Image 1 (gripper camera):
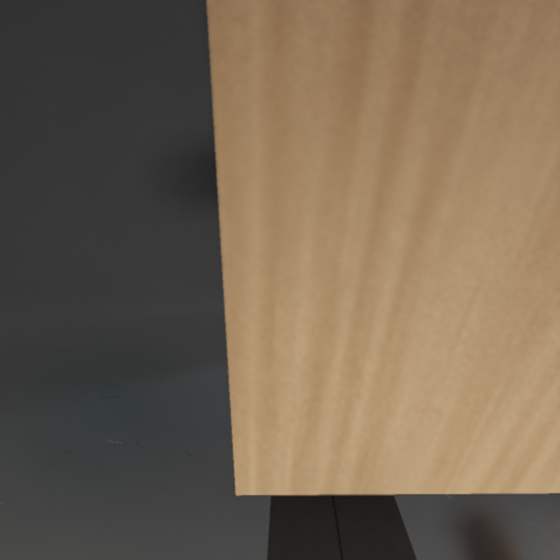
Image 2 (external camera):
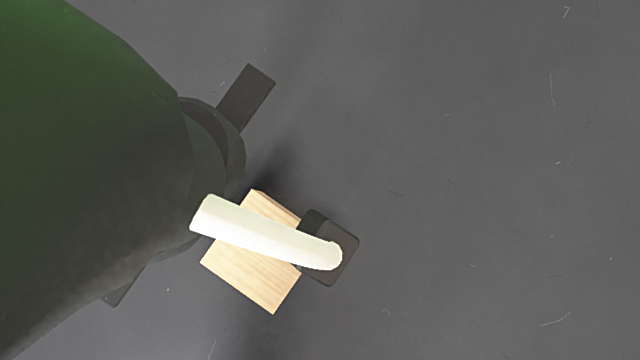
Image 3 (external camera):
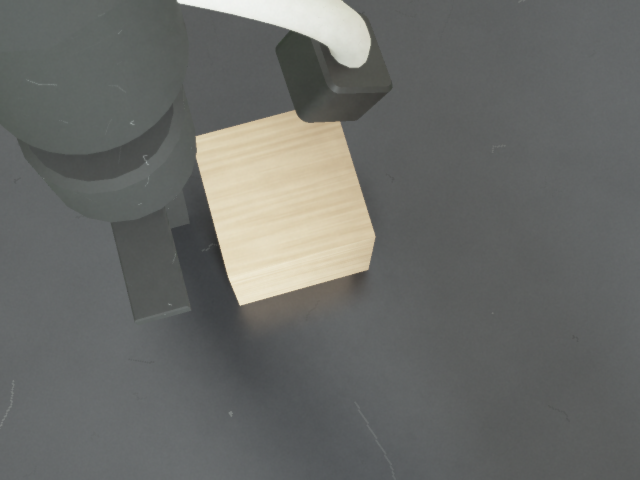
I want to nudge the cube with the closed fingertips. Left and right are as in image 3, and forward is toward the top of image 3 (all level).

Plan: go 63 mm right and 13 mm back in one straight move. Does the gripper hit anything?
Yes
